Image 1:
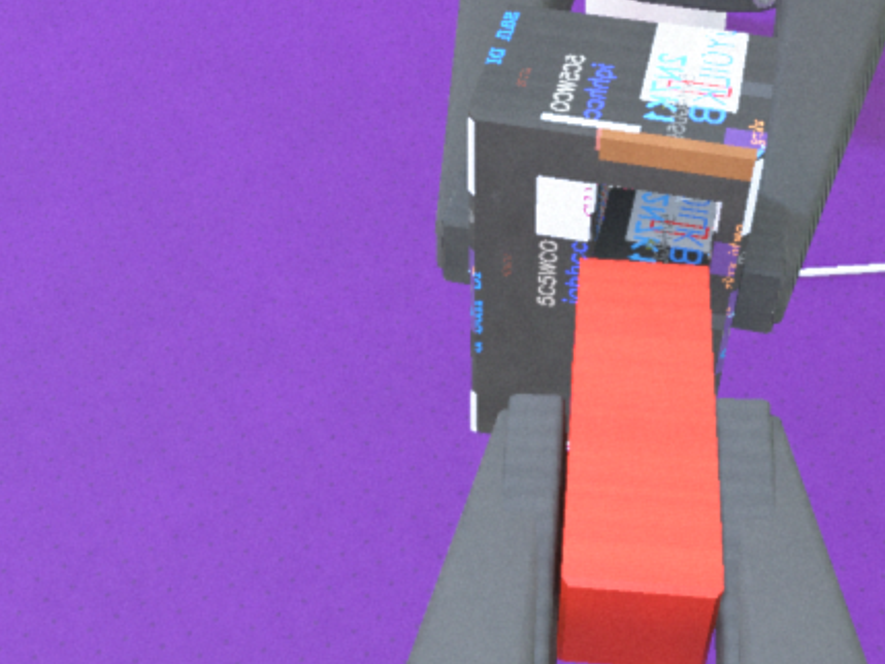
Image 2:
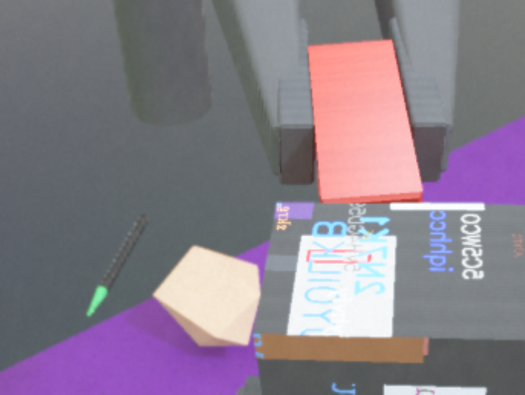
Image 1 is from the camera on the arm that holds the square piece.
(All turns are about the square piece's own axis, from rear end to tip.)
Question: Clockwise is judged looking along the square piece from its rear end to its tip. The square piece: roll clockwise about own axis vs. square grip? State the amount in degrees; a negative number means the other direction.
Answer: +4

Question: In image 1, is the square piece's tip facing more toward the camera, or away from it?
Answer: away

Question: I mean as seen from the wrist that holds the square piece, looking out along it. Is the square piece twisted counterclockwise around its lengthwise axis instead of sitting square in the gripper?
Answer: no

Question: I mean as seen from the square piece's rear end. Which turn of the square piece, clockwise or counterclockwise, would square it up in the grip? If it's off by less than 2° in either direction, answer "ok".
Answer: counterclockwise

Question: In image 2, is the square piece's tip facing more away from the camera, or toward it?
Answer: toward
